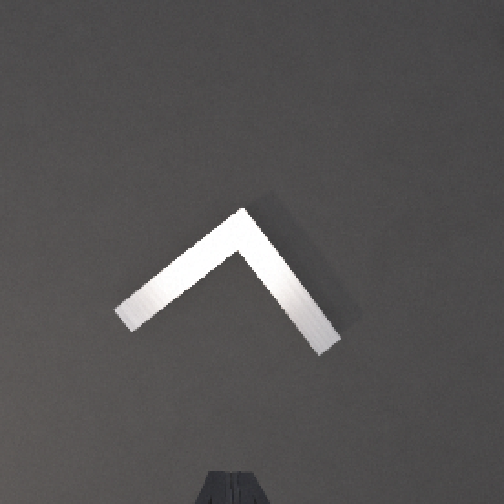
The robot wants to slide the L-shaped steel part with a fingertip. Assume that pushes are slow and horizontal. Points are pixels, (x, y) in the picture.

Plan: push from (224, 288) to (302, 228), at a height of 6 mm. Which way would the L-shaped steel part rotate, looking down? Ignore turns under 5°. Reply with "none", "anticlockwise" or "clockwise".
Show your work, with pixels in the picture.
In the picture, it goes mostly right.
The center of mass is at (234, 280).
The push's line passes through the center of mass.
Pushing right, through the center of mass, slides it with almost no turn.
Answer: none
